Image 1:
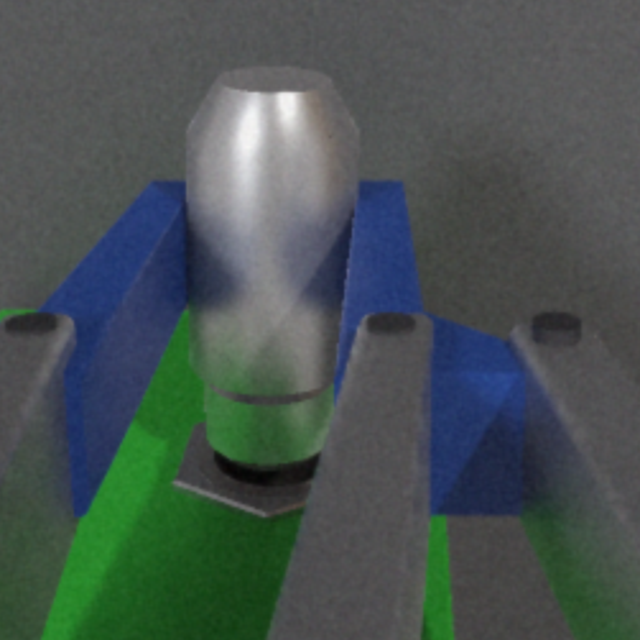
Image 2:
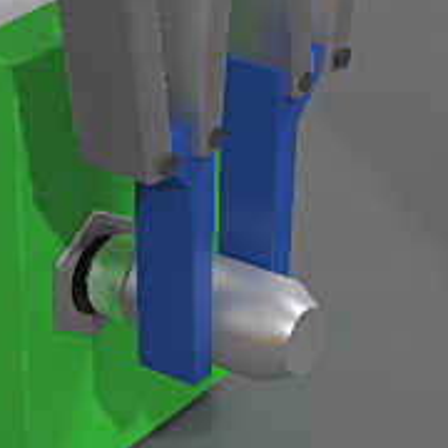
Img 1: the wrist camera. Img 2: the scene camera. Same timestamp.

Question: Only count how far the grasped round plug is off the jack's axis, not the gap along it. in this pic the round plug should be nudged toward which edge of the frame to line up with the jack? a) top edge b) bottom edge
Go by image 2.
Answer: b
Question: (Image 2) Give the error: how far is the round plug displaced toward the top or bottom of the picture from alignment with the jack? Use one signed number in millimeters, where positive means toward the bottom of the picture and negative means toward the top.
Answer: -1 mm
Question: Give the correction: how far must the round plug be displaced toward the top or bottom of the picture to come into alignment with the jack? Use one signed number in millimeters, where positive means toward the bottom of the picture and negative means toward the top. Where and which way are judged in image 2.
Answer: +1 mm
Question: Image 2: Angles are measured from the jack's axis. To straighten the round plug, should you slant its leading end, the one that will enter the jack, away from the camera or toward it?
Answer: toward
